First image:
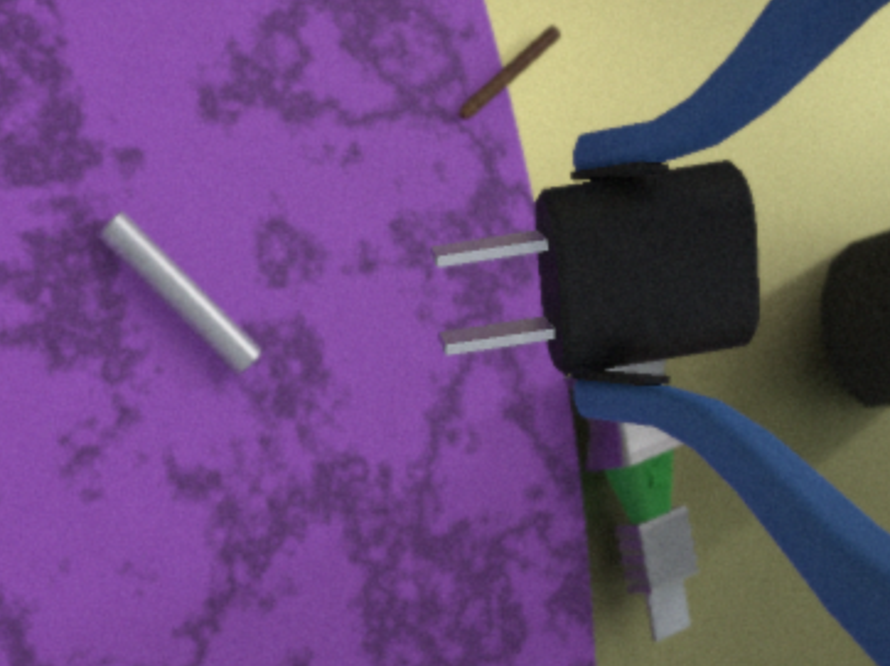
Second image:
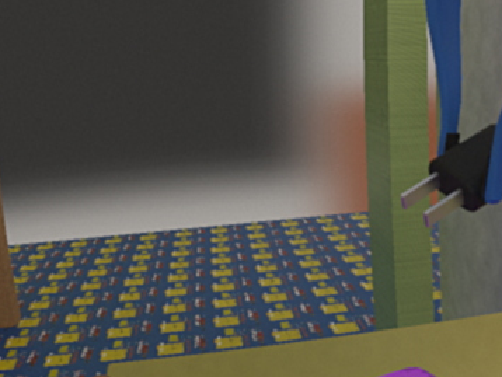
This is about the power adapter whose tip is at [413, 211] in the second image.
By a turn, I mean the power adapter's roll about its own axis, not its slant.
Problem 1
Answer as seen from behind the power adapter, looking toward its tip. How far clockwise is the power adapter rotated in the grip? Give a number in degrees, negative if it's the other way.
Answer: -15
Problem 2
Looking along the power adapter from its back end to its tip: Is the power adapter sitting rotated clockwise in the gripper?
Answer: No
